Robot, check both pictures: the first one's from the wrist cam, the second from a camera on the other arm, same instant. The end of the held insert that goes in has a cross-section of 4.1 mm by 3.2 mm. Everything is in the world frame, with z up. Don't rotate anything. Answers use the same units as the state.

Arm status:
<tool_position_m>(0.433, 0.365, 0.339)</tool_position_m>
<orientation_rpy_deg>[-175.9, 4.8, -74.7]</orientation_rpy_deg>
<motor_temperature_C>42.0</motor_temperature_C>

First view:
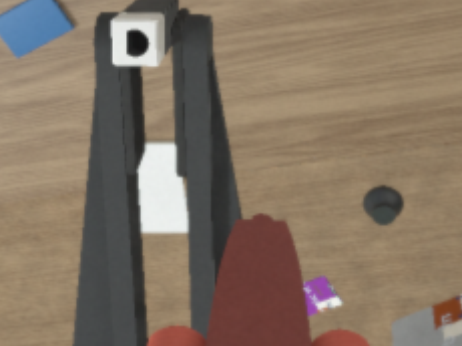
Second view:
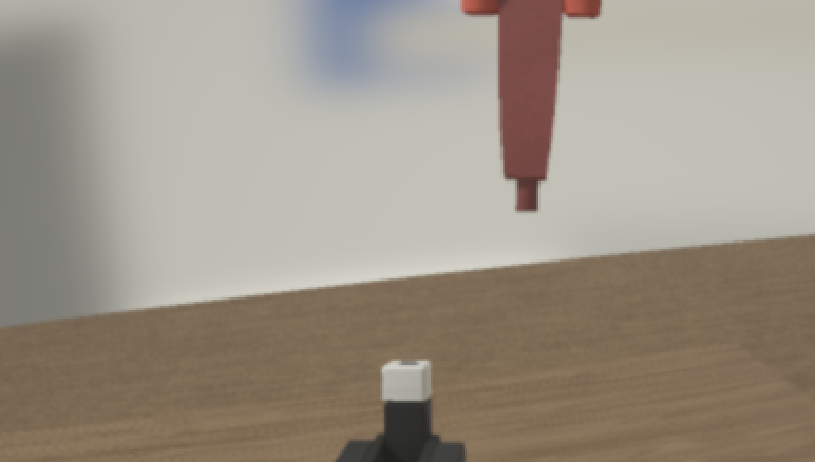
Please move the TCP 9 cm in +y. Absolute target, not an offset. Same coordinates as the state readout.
(0.433, 0.455, 0.339)
